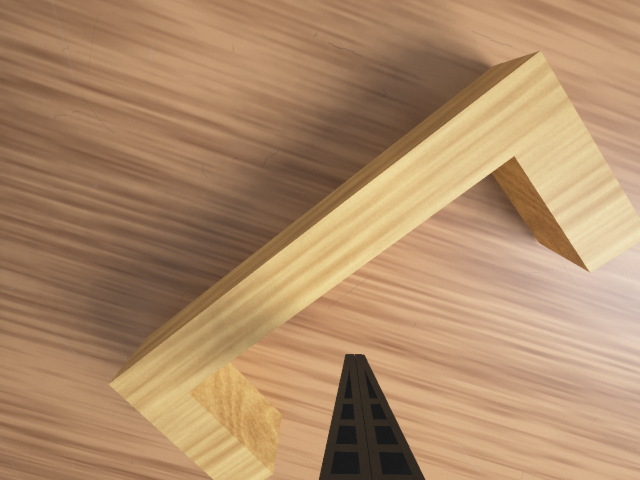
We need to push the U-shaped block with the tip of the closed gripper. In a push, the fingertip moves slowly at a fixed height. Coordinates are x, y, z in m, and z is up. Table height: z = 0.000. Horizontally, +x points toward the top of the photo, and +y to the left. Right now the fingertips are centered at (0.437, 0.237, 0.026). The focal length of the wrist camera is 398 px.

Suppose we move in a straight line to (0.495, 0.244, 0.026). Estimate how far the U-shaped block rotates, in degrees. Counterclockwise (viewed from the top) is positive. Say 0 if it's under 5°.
0

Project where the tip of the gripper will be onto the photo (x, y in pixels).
(334, 205)
